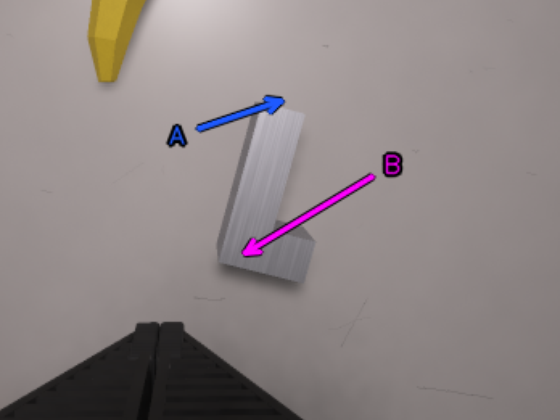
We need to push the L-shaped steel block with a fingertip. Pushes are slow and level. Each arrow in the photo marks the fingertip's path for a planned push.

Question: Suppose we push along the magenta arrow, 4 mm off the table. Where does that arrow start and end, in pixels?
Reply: From [371, 176] to [245, 253]

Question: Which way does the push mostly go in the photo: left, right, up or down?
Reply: left

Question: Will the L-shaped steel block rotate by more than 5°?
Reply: Yes.
